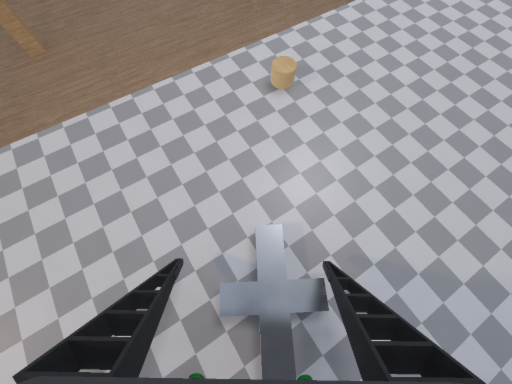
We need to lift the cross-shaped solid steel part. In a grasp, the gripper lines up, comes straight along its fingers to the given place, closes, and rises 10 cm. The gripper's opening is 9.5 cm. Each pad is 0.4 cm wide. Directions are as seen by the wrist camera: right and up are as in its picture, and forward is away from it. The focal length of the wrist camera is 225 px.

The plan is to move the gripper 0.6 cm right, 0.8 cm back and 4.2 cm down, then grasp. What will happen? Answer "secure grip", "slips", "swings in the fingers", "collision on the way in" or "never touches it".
secure grip

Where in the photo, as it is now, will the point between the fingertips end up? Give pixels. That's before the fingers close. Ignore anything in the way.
(262, 330)

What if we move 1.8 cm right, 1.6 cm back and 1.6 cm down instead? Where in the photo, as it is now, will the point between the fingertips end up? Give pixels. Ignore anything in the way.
(281, 295)

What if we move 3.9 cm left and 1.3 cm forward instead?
(200, 256)

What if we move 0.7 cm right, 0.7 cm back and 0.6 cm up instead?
(263, 256)

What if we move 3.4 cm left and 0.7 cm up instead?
(203, 252)

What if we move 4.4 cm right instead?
(317, 262)
